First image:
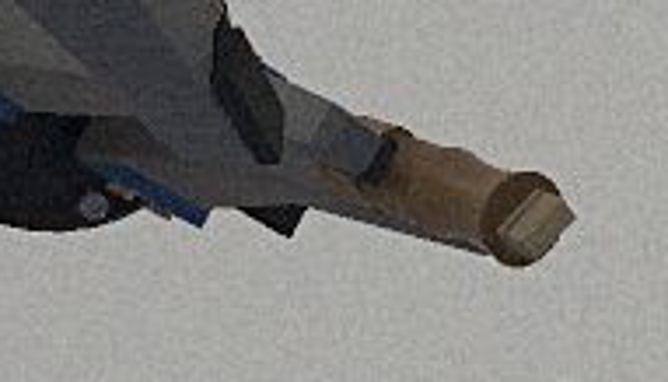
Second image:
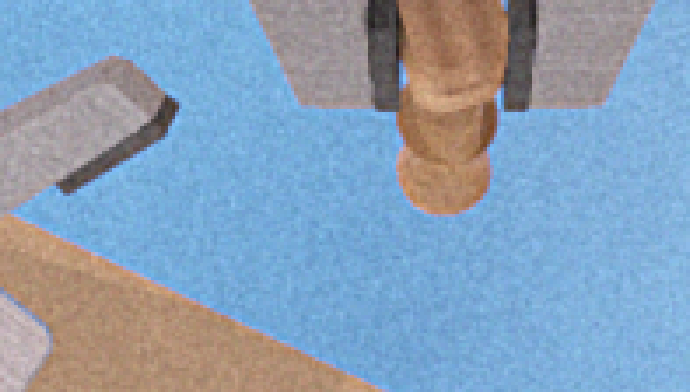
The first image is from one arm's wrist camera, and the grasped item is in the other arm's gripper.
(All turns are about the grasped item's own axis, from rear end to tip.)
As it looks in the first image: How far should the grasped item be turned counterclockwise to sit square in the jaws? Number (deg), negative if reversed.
16
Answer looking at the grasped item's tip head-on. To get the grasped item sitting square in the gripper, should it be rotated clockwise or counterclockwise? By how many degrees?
16° counterclockwise
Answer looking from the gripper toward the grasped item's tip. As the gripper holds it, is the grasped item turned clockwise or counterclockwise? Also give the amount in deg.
16° counterclockwise
